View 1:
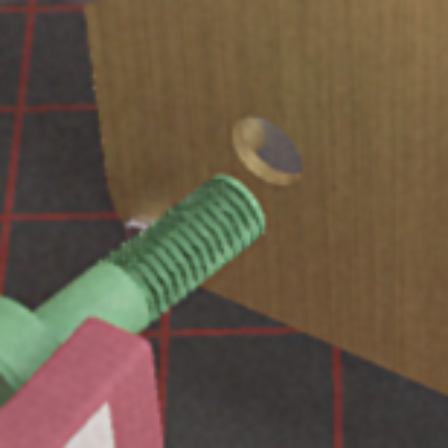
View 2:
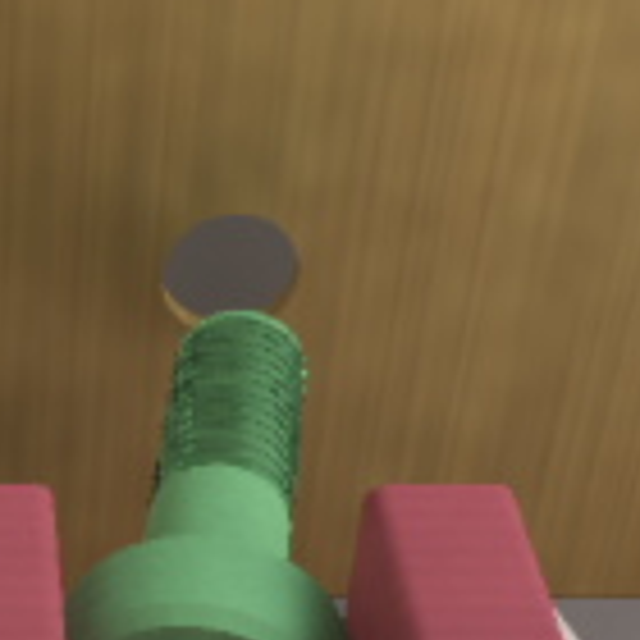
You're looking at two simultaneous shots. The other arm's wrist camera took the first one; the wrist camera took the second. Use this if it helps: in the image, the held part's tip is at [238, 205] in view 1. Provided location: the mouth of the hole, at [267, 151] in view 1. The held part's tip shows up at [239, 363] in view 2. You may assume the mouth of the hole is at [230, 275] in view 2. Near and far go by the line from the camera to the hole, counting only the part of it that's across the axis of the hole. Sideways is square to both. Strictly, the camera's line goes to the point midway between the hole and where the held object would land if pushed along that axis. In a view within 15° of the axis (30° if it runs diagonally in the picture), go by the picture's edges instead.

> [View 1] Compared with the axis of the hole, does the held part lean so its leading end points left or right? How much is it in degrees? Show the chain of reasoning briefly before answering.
Leading end at [238, 205]
30 mm back along its center line: [18, 374]
If it were straight, that would be at [61, 397]
The difference has a component of 47.3 px left
At about 10.62 px/mm, that's 47.3 / 10.62 = 4.5 mm
Its tail end leans asin(4.5 / 30) = 9° that way, so its leading end points right
Answer: right, 9 deg
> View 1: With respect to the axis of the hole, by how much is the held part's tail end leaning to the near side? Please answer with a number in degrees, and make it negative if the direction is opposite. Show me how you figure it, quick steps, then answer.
If it were straight, the held part would be seen about 55° from end-on
It's seen about 61° from end-on
Its tail end leans 61 - 55 = 6° to the far side, so its leading end points to the near side
Answer: -6
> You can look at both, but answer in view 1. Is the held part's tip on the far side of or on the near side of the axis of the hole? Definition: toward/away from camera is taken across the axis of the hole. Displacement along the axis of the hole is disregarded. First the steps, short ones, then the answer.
View 1: leading end at [238, 205], hole at [267, 151]
View 2: leading end at [239, 363], hole at [230, 275]
Let g be the gap along the axis, d the offset away from view 1's camera, and s the offset to the right in view 1
s ≈ 1.6 mm
In view 1 it looks 6.0 mm out along the axis: 0.8 g + 0.6 d = 6.0
In view 2 it looks -0.6 mm across the axis (right is positive): -0.75 d + 0.67 s = -0.6
Solving: g = 5.8 mm, d = 2.2 mm
Answer: far side
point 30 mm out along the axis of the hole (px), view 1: [93, 337]
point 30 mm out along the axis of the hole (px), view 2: [295, 568]
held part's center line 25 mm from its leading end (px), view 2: [205, 620]
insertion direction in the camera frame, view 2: [0.00, -0.64, 0.76]
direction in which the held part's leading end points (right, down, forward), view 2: [0.18, -0.64, 0.74]
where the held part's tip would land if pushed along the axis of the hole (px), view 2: [229, 314]
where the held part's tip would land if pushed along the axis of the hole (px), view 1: [269, 171]
